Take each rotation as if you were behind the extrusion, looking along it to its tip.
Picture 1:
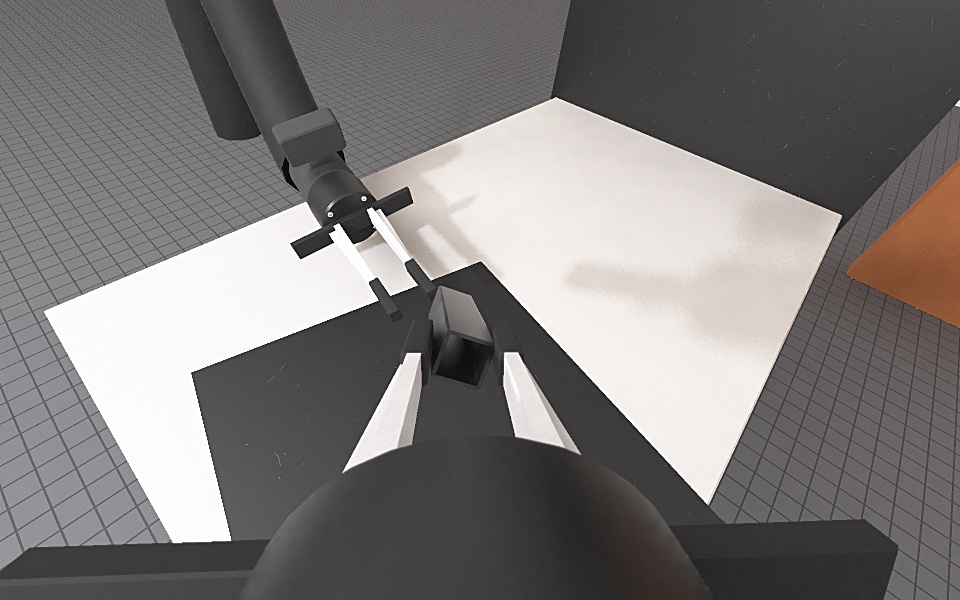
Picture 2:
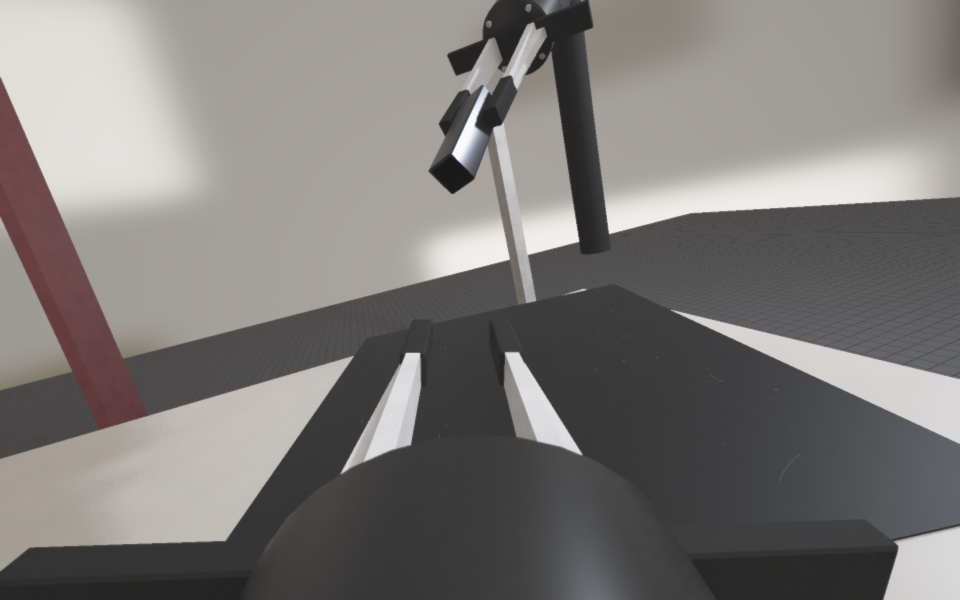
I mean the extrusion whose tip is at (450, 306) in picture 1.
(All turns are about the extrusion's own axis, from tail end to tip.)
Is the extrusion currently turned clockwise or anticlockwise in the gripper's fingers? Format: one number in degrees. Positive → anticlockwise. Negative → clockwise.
-19.7
